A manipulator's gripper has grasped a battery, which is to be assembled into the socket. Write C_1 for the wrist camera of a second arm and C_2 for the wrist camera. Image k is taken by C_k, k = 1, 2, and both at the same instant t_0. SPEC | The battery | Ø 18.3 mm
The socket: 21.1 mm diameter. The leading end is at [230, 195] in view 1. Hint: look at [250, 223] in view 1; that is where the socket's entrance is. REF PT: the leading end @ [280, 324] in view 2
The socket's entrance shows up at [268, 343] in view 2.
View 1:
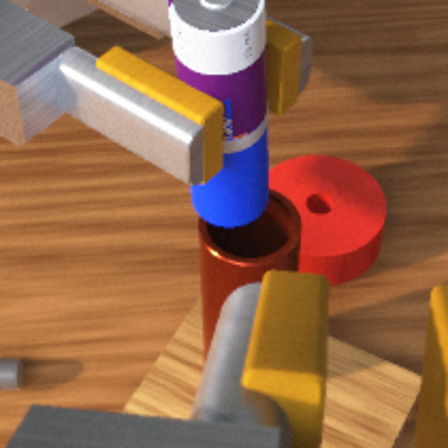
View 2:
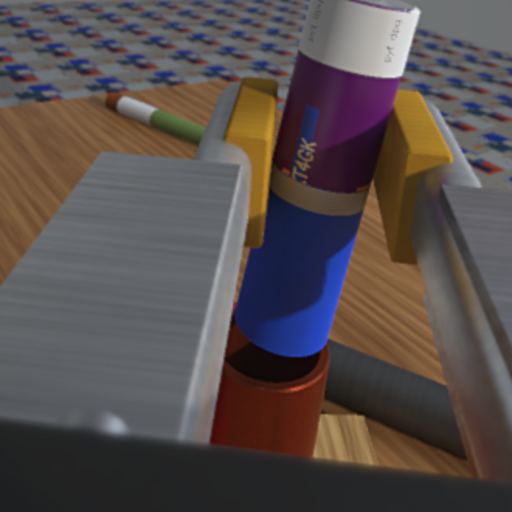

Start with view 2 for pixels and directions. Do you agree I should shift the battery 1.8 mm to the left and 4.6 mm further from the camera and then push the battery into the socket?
Not yet. Swing the battery's back end 6° to the left and 2° nearer to the camera, pivoting on its leading end. Then make that move, and slide it straight in.
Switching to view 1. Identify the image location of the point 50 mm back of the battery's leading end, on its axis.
[220, 52]
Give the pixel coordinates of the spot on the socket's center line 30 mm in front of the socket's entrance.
[251, 137]
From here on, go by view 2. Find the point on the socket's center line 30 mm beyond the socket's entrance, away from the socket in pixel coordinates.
[287, 210]
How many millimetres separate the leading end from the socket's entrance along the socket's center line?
8.4 mm
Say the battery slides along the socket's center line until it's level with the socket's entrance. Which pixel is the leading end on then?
[275, 361]
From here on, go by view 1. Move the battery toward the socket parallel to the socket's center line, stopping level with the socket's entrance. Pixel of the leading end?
[230, 218]
